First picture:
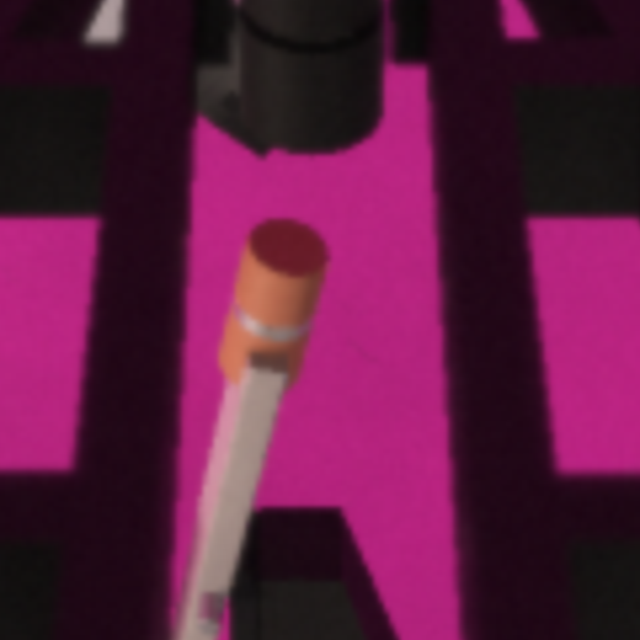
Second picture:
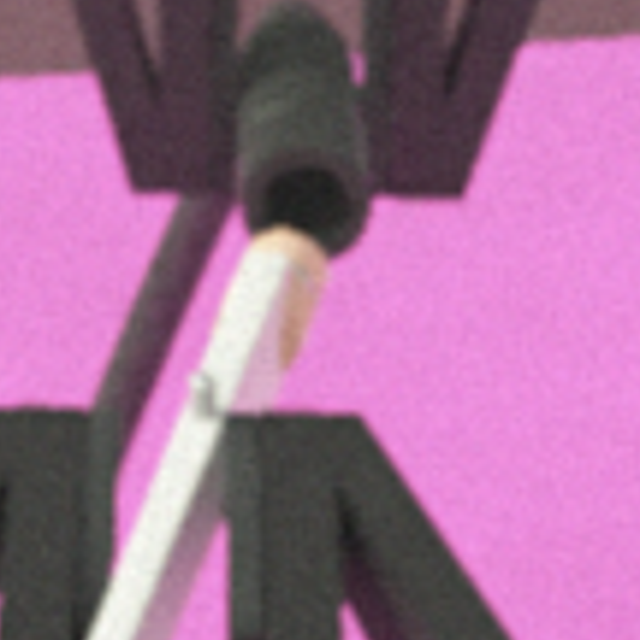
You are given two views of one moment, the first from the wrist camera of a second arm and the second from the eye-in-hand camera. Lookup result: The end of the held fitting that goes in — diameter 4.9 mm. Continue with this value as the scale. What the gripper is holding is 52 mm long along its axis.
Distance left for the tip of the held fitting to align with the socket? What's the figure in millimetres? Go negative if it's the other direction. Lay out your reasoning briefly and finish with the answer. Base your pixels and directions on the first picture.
Leading end at (288, 246), socket at (312, 107)
Gap along the axis ≈ 9.6 mm
Pushed straight in, it lands at (287, 111)
Its miss has a component of 25.4 px left
Scale that way ≈ 17.86 px/mm
Offset = 25.4 / 17.86 = 1.4 mm
=> -1.4
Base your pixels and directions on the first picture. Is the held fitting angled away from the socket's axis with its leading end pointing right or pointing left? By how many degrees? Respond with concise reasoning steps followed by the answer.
Leading end at (288, 246)
30 mm back along its center line: (195, 622)
If it were straight, that would be at (292, 629)
The difference has a component of 96.2 px left
At about 16.25 px/mm, that's 96.2 / 16.25 = 5.9 mm
Its tail end leans asin(5.9 / 30) = 11° that way, so its leading end points right
=> 11° right
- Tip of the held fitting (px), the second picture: (286, 269)
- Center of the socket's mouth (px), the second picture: (305, 207)
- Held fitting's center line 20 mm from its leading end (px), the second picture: (219, 431)
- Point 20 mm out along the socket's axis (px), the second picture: (317, 358)
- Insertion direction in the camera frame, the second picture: [0.04, -0.33, 0.94]
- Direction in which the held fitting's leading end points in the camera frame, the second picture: [0.24, -0.32, 0.92]
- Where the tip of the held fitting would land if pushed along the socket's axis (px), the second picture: (282, 201)
